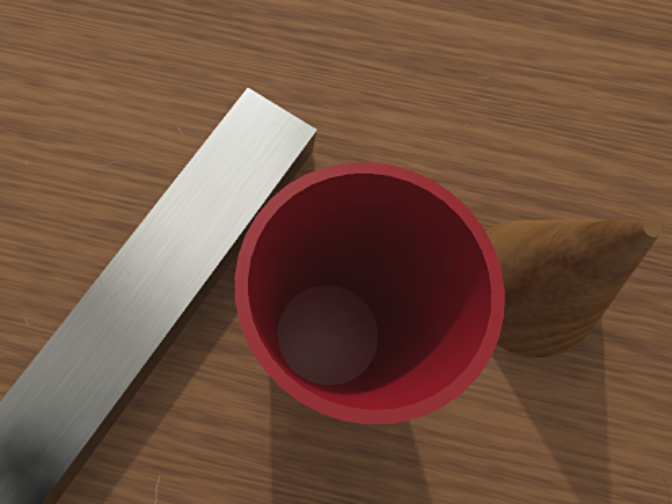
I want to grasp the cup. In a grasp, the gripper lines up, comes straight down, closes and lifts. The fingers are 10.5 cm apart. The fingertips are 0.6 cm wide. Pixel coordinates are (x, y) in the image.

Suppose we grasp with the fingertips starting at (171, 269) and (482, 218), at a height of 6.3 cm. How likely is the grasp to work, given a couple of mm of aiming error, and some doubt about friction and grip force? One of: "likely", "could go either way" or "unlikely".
could go either way
